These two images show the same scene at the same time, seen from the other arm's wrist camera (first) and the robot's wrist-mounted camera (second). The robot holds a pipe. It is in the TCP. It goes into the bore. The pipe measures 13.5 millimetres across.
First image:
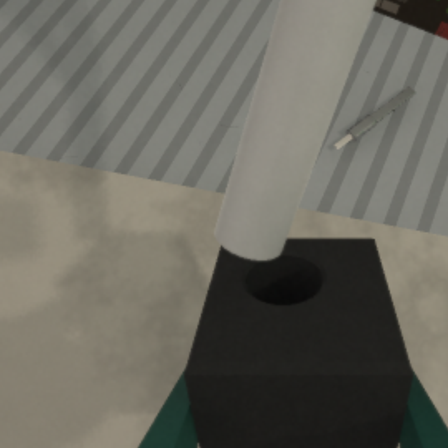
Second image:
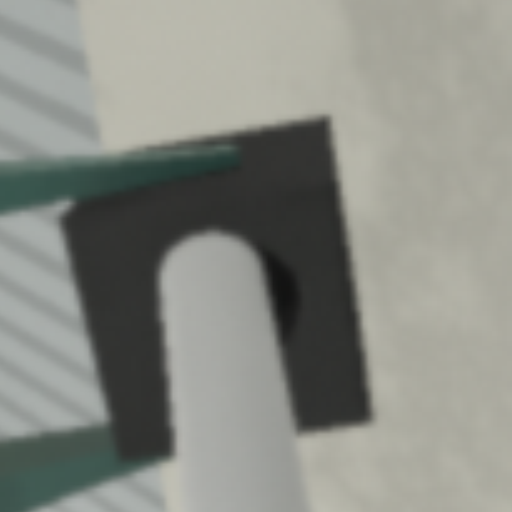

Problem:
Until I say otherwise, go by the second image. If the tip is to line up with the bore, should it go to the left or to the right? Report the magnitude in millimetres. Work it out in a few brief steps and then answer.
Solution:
Tip at (211, 279), bore at (243, 303)
Gap along the axis ≈ 10.9 mm
Pushed straight in, it lands at (217, 260)
Its miss has a component of 25.0 px to the left
Scale that way ≈ 7.04 px/mm
Offset = 25.0 / 7.04 = 3.6 mm
Answer: right, 3.6 mm
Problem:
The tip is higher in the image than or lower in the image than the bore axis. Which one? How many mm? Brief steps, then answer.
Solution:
Tip at (211, 279), bore at (243, 303)
Gap along the axis ≈ 10.9 mm
Pushed straight in, it lands at (217, 260)
Its miss has a component of 42.3 px toward the top of the picture
Scale that way ≈ 6.96 px/mm
Offset = 42.3 / 6.96 = 6.1 mm
Answer: higher, 6.1 mm
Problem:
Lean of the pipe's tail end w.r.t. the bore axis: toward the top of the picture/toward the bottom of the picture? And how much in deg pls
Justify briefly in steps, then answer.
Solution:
Tip at (211, 279)
30 mm back along its center line: (232, 417)
If it were straight, that would be at (190, 344)
The difference has a component of 77.7 px toward the bottom of the picture
At about 8.46 px/mm, that's 77.7 / 8.46 = 9.2 mm
Its tail end leans asin(9.2 / 30) = 18° that way, so its tip points toward the top of the picture
Answer: down, 18 deg
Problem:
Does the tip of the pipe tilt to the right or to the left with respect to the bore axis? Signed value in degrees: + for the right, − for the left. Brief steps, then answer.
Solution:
Tip at (211, 279)
30 mm back along its center line: (232, 417)
If it were straight, that would be at (190, 344)
The difference has a component of 37.9 px to the right
At about 8.86 px/mm, that's 37.9 / 8.86 = 4.3 mm
Its tail end leans asin(4.3 / 30) = 8° that way, so its tip points to the left
Answer: -8
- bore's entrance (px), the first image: (284, 275)
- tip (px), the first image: (248, 239)
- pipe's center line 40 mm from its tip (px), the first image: (321, 22)
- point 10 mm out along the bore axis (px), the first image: (283, 236)
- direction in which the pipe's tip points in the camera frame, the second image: [-0.14, -0.67, 0.73]
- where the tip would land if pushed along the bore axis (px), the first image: (252, 283)
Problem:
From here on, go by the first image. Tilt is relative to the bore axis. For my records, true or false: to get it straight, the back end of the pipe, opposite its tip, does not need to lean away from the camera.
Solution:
True
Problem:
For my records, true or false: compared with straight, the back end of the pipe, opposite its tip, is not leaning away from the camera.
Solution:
False
